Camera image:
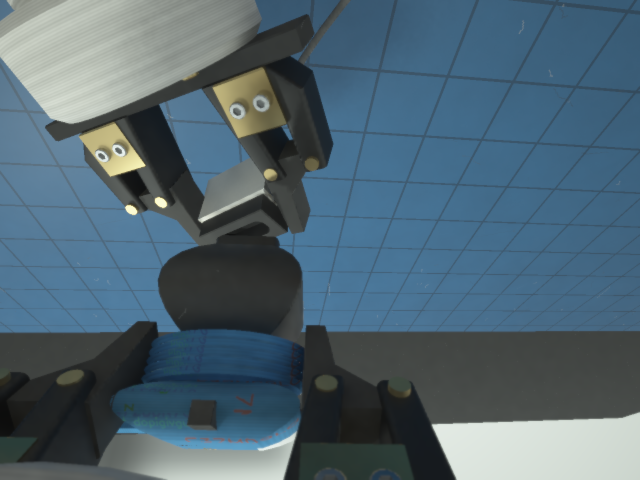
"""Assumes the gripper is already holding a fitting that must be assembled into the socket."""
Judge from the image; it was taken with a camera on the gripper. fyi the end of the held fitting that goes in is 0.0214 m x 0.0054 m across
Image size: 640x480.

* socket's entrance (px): (242, 235)
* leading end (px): (249, 240)
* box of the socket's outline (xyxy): [216, 221, 270, 247]
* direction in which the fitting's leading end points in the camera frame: [0.01, -0.82, 0.57]
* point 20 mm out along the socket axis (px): (235, 279)
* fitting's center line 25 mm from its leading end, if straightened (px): (238, 306)
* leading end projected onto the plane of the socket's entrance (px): (253, 214)
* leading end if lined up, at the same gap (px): (238, 260)
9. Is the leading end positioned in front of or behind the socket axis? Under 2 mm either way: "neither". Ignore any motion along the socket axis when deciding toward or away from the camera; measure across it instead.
in front
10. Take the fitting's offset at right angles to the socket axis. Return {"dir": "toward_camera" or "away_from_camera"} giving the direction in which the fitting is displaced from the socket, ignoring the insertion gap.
{"dir": "toward_camera"}
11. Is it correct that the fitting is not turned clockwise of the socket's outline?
No
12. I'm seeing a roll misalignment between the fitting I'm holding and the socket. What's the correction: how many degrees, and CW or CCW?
34.0° CCW
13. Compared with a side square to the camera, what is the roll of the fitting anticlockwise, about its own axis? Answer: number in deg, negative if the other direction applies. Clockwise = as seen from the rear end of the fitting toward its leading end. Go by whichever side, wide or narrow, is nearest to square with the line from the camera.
+12.6
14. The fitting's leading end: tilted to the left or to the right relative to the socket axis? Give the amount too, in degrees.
0.0°
